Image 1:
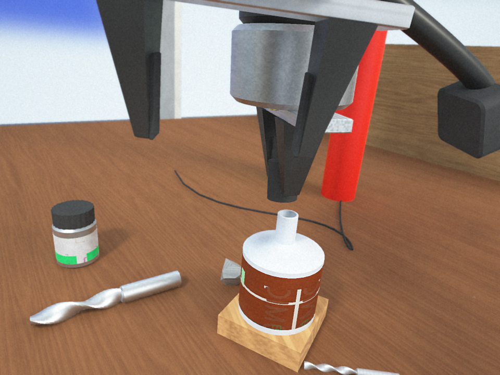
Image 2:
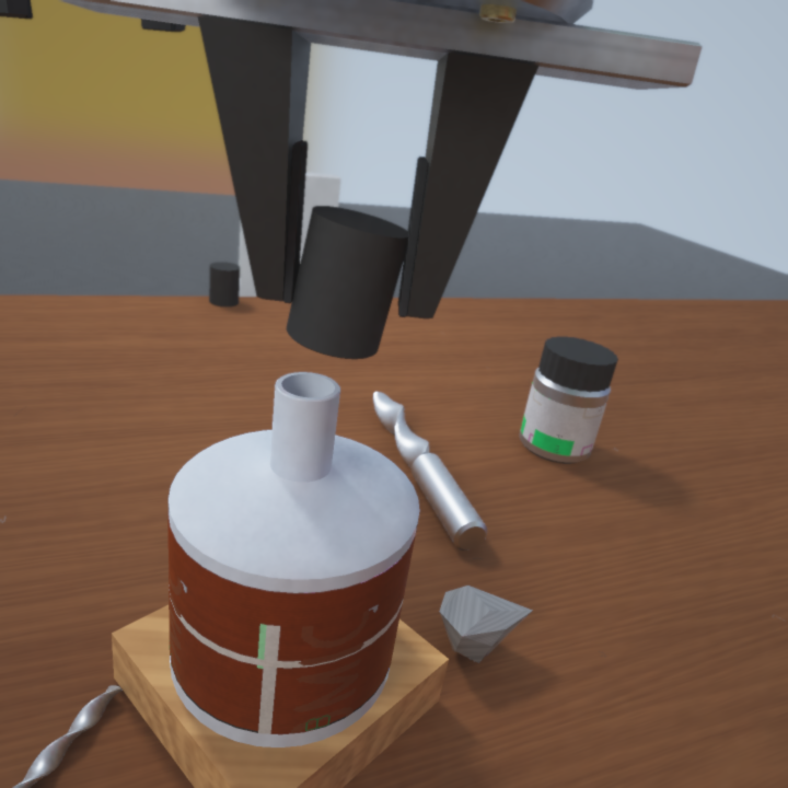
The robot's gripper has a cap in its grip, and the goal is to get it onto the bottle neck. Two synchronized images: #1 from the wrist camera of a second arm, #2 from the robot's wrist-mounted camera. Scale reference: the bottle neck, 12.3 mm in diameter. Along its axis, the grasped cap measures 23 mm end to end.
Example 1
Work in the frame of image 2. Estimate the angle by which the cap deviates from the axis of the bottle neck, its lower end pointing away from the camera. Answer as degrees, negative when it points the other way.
-1

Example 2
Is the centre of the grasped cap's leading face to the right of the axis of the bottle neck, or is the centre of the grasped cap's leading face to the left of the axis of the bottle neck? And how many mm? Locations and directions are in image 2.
right, 3.6 mm

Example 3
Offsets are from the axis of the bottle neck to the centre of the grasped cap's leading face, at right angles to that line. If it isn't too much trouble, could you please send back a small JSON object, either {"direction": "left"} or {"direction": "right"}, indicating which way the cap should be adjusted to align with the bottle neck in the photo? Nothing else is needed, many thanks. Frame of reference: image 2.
{"direction": "left"}

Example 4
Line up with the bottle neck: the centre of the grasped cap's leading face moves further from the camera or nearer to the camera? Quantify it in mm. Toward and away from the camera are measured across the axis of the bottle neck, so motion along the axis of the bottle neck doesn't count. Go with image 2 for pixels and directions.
nearer, 3.5 mm

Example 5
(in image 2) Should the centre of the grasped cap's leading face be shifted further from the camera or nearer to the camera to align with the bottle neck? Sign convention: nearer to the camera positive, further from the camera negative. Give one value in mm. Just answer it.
3.5

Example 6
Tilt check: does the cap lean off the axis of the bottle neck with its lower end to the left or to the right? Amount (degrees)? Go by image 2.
left, 7 degrees
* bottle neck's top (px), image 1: [288, 213]
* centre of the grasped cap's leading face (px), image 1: [282, 198]
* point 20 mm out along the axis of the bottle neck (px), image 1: [292, 182]
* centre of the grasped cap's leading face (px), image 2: [332, 339]
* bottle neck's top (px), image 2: [308, 385]
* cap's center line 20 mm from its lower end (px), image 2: [358, 237]
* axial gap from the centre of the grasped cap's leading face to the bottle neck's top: 8.5 mm
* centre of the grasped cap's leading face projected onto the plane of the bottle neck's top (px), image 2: [328, 379]
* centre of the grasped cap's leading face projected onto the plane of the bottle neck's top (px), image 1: [280, 211]
